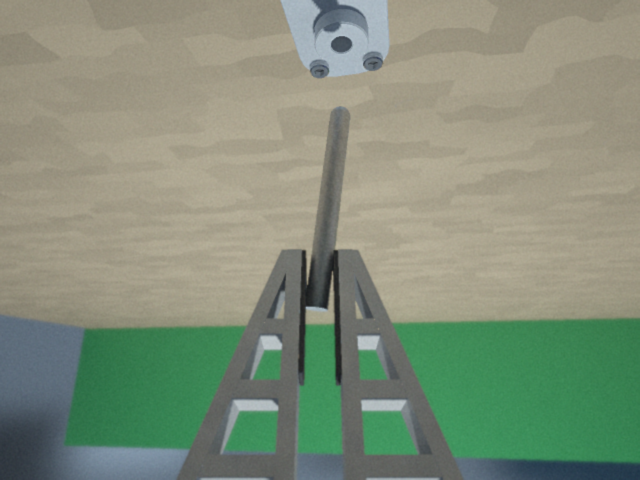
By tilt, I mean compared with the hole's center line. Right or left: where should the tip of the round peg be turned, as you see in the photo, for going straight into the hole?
left
